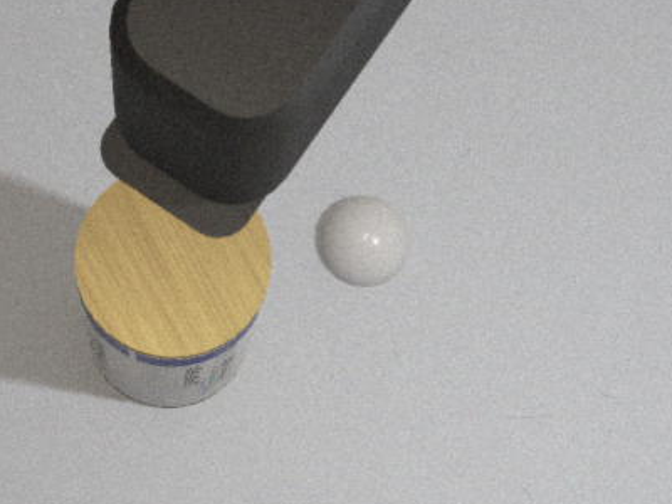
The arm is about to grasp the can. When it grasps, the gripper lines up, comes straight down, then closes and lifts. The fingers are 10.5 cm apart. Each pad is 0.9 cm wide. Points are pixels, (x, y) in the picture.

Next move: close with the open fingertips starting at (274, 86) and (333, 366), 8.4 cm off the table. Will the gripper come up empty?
Yes
